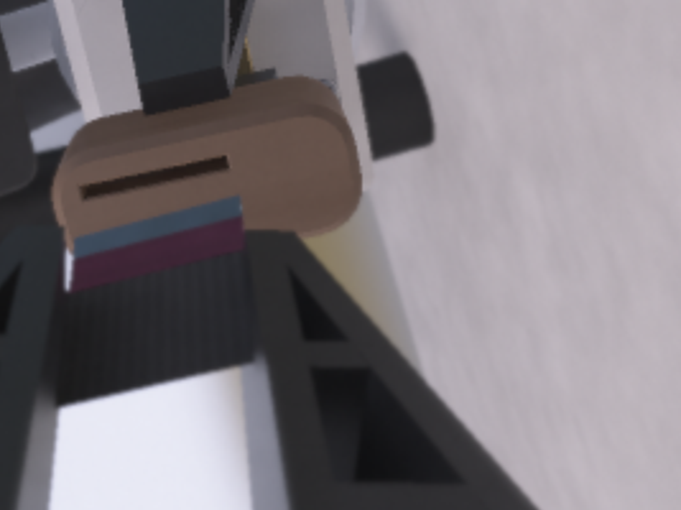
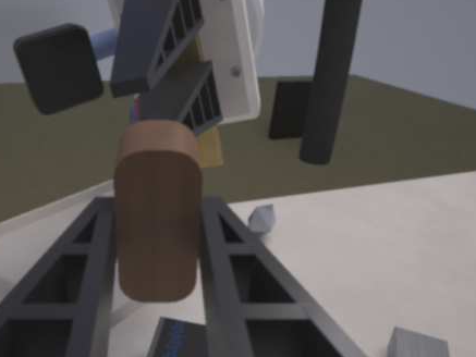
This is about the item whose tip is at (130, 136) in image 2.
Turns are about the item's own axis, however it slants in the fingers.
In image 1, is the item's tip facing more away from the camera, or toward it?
Away
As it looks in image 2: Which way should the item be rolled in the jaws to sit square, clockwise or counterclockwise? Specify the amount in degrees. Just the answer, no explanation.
Counterclockwise, 17.9°
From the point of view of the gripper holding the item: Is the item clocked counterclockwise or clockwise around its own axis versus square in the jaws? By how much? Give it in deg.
Counterclockwise, 17.9°
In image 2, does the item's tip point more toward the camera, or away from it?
Toward
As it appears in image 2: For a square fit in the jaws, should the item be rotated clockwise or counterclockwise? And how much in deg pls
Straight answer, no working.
Counterclockwise, 17.9°
